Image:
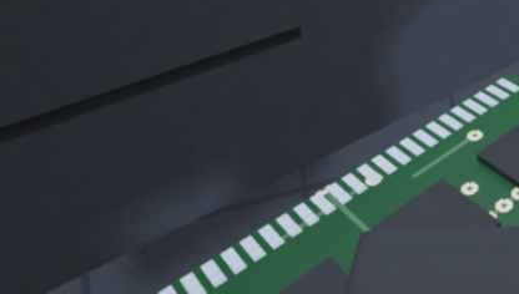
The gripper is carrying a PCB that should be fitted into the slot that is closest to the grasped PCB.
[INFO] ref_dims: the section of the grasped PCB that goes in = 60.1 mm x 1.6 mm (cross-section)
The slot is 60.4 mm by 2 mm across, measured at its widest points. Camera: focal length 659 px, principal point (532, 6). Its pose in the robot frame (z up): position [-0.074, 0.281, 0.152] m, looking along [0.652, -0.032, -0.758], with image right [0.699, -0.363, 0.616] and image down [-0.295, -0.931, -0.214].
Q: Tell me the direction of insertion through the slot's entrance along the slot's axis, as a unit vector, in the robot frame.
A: [0.00, 0.48, -0.88]
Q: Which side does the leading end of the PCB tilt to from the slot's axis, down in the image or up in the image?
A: up
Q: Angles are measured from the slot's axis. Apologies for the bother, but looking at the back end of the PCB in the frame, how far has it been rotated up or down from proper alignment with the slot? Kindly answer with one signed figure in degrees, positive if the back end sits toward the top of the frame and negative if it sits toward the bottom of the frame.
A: -3°
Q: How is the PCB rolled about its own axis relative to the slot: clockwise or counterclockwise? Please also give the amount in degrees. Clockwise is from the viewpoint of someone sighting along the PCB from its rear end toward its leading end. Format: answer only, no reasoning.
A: counterclockwise, 6°
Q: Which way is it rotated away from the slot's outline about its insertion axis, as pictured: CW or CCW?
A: CCW
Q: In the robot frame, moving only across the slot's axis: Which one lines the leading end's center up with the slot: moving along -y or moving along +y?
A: +y
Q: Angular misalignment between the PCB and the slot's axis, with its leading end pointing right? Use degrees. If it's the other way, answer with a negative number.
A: 0
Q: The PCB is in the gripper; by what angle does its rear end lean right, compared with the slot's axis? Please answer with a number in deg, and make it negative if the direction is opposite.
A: 0
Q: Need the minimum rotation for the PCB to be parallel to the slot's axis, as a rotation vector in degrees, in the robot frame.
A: [-3, 0, 0]
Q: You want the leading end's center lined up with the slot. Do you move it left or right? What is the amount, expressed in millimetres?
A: left, 16.3 mm
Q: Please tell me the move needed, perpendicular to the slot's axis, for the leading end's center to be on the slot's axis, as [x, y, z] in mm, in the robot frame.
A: [-16.1, 6.1, 3.3]
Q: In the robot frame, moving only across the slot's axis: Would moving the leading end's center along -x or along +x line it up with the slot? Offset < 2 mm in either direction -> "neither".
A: -x
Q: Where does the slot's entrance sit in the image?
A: (64, 113)
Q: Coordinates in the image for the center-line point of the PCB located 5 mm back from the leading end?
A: (338, 221)
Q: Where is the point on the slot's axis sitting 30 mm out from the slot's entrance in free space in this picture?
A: (150, 235)
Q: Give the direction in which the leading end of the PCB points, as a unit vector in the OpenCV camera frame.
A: [-0.71, -0.30, 0.63]
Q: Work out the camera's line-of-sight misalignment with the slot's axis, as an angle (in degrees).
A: 26°
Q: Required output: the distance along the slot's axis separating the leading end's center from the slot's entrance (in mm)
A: 27.7 mm
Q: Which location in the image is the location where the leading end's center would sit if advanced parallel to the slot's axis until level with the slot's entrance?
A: (214, 109)
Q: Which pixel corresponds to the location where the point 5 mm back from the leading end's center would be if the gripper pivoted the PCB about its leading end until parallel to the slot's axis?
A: (338, 219)
